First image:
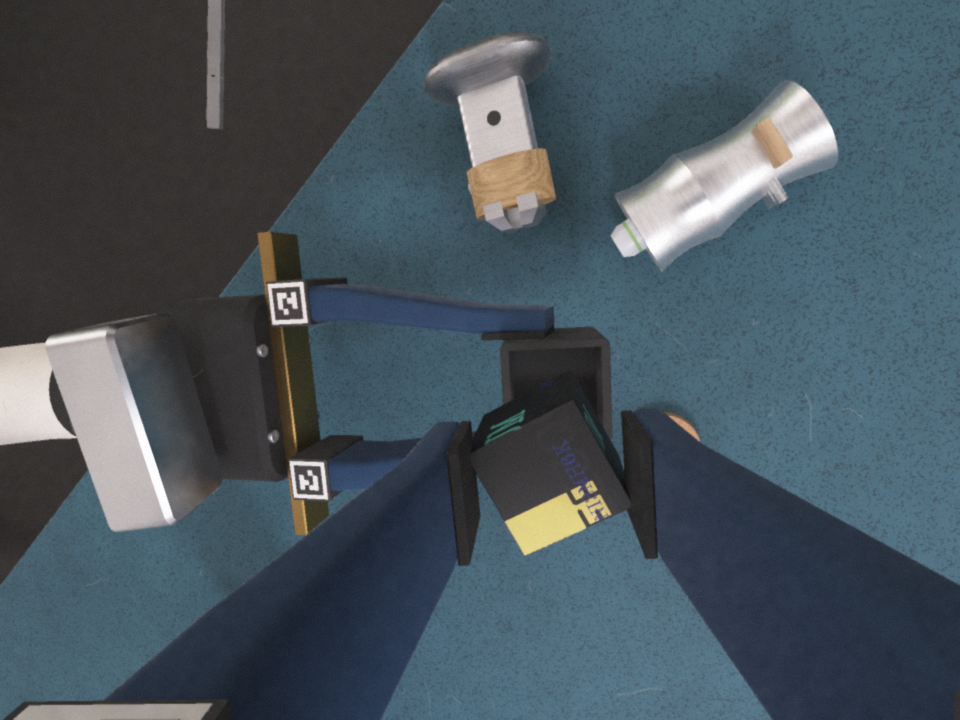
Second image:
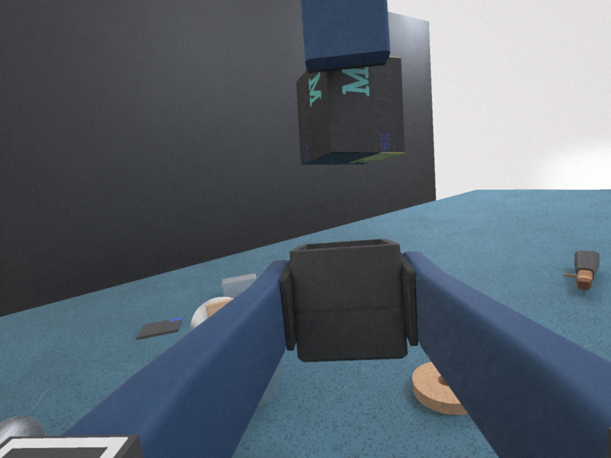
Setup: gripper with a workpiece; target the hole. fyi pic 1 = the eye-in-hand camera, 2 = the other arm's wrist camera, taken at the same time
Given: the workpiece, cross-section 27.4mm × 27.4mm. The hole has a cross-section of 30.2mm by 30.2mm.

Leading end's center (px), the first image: x=550, y=434
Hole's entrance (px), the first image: x=556, y=393
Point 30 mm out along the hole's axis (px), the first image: x=560, y=418
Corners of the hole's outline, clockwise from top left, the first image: x=508, y=350, x=601, y=346, x=603, y=436, x=513, y=438
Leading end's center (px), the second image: x=349, y=159
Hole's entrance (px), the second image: x=343, y=244
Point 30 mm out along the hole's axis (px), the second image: x=337, y=163
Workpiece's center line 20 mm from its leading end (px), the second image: x=346, y=102
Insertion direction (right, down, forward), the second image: [0.08, 1.00, 0.01]
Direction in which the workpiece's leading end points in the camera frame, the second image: [0.06, 1.00, 0.06]
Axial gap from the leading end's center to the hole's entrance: 30.4 mm
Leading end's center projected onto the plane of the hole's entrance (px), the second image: x=355, y=243
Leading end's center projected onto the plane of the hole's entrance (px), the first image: x=547, y=407

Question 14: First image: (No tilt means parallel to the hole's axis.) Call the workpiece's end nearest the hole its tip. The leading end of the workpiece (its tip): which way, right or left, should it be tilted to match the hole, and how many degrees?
Left, 3°

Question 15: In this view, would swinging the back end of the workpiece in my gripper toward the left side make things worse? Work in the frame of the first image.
Yes

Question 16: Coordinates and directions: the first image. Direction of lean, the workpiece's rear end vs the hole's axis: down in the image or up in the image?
Down

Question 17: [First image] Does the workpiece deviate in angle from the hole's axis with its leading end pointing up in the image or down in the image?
Up

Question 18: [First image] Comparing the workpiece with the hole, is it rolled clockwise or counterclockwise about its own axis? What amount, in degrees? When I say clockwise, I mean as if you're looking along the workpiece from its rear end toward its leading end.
26° counterclockwise

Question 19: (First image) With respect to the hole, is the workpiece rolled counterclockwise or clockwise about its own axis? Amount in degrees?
26° counterclockwise

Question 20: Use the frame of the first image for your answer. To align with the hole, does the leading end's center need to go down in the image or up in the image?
Up

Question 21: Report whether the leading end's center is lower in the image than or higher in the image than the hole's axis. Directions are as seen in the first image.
Lower

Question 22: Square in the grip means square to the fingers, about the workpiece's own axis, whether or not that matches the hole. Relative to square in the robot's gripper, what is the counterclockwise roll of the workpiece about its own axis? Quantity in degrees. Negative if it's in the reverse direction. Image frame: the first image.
25
